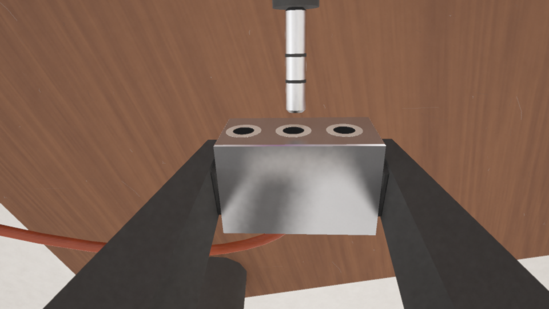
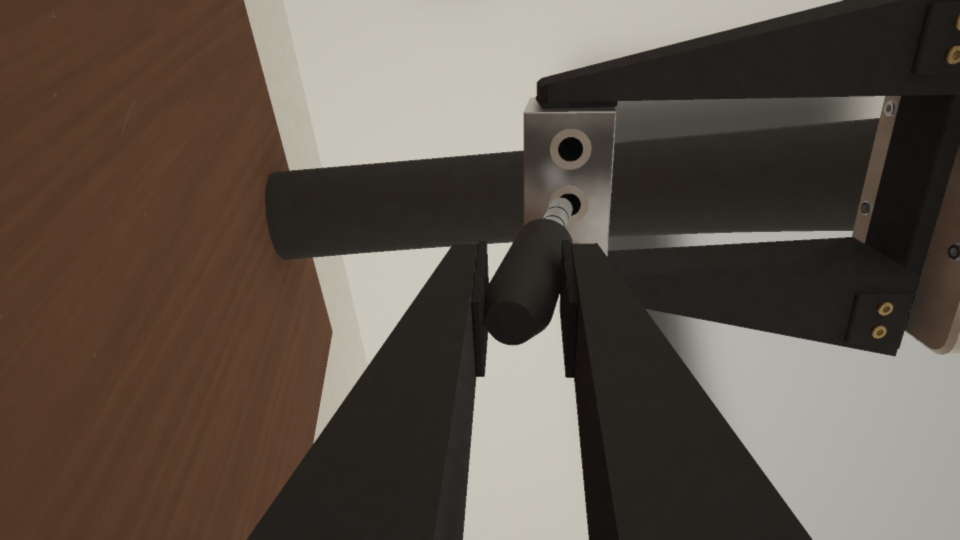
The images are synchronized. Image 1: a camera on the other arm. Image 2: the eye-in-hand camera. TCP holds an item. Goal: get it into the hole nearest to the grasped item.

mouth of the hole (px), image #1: [293, 130]
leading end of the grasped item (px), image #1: [295, 111]
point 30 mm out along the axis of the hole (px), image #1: [292, 28]
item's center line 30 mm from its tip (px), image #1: [295, 7]
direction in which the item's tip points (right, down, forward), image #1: [0.02, 0.95, 0.31]
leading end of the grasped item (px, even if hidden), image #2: [561, 207]
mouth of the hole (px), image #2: [568, 204]
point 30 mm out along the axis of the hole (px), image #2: [568, 242]
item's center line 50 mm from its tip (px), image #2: [528, 281]
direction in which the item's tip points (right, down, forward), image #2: [0.25, -0.39, 0.89]
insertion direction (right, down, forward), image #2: [0.14, -0.40, 0.91]
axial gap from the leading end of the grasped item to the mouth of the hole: 5.5 mm
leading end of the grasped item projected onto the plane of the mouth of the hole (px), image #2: [561, 202]
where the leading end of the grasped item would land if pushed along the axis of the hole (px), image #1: [295, 128]

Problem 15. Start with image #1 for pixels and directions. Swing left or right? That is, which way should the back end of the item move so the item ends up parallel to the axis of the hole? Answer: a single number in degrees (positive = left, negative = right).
0.3

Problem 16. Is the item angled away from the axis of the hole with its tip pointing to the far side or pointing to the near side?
near side

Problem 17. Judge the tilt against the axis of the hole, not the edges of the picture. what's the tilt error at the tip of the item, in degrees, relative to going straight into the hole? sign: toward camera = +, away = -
+6.7°

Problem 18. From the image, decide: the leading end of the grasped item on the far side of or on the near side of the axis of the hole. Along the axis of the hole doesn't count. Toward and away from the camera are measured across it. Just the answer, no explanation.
far side

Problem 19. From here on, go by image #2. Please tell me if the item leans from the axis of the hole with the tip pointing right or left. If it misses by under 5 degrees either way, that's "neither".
right

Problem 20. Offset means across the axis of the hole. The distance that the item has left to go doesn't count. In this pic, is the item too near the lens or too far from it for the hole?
Too near

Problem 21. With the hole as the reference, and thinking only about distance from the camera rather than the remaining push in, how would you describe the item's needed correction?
Further from the camera
